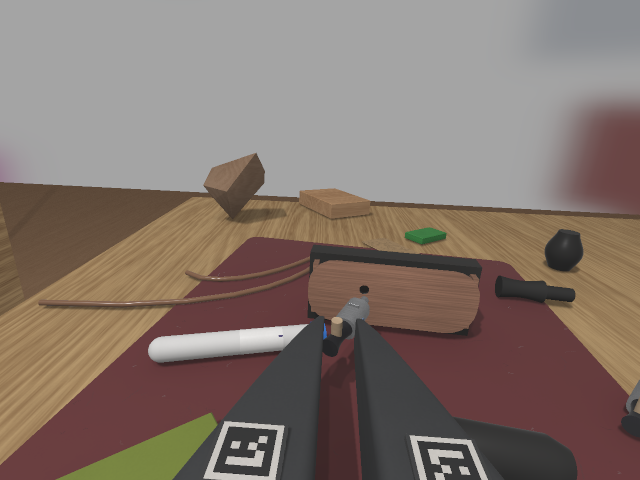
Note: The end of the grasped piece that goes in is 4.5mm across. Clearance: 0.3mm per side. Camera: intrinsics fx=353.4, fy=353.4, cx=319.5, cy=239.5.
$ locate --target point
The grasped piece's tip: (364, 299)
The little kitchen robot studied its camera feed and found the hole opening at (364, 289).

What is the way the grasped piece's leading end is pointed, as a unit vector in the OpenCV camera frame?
[0.47, -0.35, 0.81]

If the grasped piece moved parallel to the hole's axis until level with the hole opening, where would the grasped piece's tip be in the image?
(365, 287)

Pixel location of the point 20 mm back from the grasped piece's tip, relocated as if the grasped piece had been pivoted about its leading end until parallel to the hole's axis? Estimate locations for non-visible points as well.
(364, 320)

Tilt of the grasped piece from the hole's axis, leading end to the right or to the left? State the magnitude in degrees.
21° right

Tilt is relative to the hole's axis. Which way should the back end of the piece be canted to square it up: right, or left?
It should be canted right.

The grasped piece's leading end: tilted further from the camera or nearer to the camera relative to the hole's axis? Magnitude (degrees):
3° nearer

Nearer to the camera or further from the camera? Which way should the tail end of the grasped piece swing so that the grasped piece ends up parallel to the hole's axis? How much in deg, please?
3° nearer

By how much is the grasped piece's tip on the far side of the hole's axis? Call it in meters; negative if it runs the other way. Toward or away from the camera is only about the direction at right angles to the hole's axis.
-0.001

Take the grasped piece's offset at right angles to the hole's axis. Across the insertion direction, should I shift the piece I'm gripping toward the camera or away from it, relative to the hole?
I should shift it away from the camera.
